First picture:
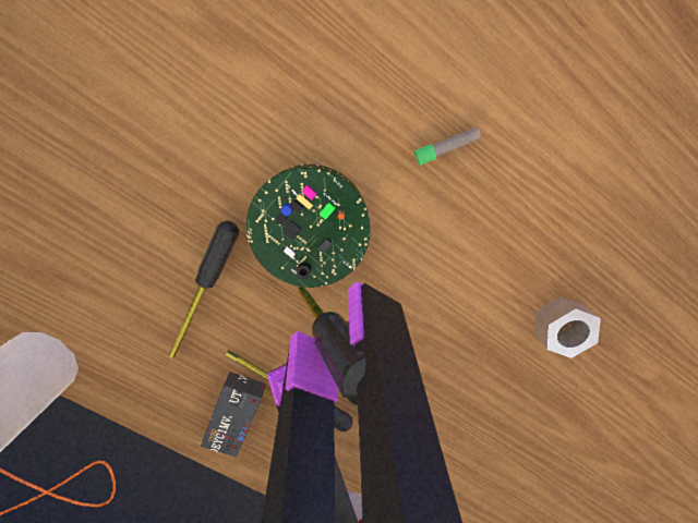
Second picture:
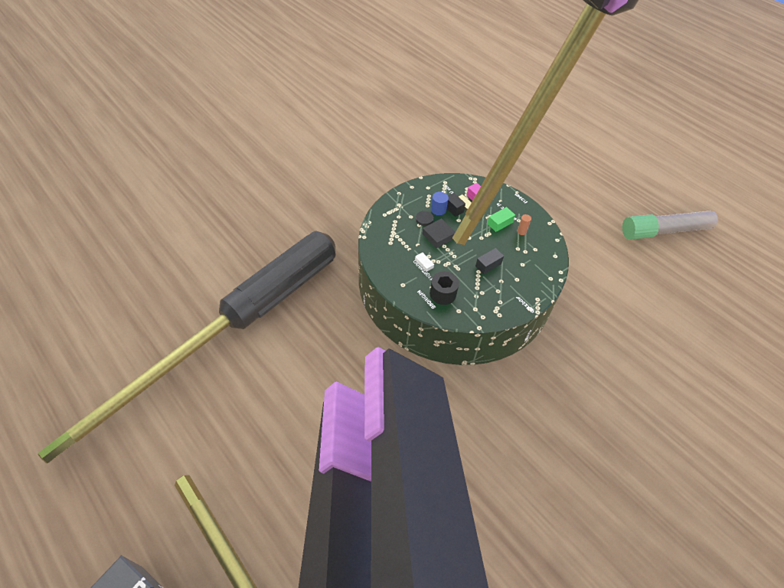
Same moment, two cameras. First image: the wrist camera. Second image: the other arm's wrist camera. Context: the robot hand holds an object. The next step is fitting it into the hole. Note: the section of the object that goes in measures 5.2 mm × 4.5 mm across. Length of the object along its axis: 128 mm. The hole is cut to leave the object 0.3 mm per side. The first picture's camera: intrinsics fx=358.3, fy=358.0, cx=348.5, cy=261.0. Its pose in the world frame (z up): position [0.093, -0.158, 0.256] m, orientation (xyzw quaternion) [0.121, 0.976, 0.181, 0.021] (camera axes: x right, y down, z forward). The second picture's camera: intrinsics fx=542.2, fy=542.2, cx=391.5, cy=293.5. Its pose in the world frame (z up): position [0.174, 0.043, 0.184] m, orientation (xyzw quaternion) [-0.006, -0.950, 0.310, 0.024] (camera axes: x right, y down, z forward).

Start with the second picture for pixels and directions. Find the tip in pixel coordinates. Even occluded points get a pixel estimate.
[459, 240]

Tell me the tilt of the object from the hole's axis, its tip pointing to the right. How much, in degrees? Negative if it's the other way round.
-16

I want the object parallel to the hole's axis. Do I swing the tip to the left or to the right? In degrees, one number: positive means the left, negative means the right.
-16

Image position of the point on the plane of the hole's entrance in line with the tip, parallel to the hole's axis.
[449, 286]

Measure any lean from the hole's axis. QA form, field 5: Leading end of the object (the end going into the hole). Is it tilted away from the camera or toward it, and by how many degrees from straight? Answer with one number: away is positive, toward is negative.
-13°

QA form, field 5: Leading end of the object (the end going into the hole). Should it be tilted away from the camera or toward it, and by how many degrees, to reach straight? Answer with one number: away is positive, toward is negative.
13°

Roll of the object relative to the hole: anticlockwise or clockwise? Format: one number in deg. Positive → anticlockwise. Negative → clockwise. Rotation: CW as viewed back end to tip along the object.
-1

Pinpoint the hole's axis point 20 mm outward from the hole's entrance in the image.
[452, 244]

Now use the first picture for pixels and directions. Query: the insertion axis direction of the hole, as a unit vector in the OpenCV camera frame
[0.00, -0.36, 0.93]

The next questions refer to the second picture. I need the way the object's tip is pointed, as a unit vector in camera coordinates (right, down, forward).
[-0.35, 0.67, 0.66]

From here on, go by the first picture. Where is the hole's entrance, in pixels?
[303, 272]

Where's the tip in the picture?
[301, 290]

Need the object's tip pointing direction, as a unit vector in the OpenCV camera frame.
[-0.28, -0.13, 0.95]

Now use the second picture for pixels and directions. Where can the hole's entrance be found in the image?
[445, 282]

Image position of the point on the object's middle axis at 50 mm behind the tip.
[543, 98]

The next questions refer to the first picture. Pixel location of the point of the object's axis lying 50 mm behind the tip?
[316, 311]

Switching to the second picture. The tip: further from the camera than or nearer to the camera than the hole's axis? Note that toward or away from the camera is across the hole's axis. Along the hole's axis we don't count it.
nearer

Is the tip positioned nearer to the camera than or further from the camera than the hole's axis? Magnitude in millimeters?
nearer, 2 mm

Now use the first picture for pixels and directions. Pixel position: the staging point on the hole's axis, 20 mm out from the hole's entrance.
[299, 284]

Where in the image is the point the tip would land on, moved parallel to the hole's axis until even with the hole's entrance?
[305, 274]

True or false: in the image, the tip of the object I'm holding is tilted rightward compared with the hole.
False

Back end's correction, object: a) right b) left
b
